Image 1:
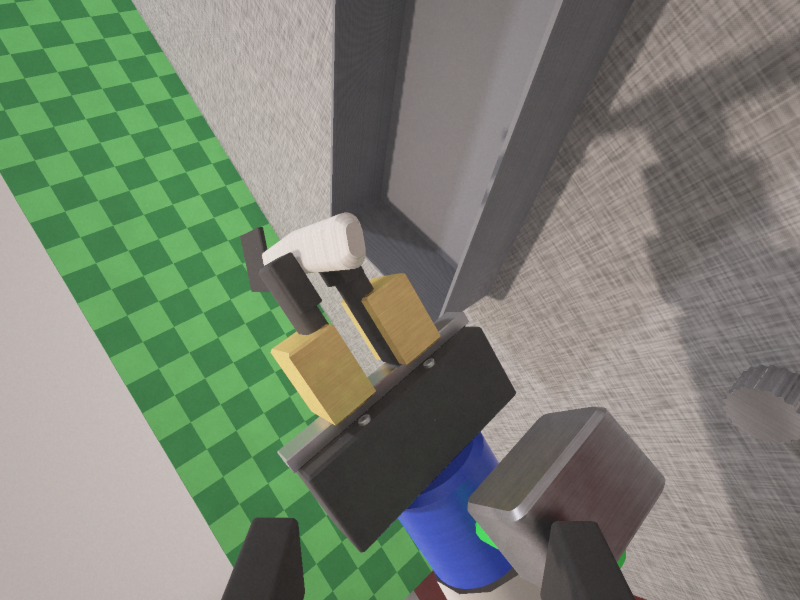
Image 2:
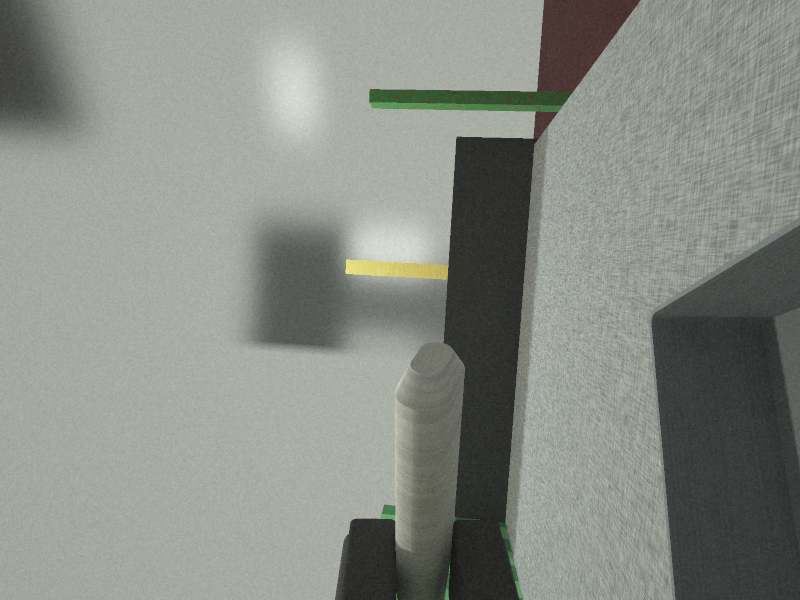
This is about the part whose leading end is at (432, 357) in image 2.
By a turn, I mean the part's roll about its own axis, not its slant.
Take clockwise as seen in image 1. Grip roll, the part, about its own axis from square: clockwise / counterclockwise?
clockwise
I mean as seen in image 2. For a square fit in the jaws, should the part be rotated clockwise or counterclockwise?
counterclockwise
